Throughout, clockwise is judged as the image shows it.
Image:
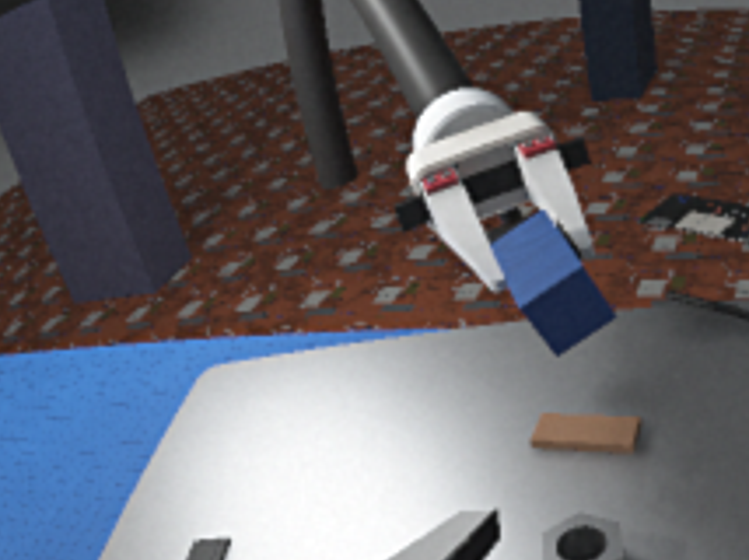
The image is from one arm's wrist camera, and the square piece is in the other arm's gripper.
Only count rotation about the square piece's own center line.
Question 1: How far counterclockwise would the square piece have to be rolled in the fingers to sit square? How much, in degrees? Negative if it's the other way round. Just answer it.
-16
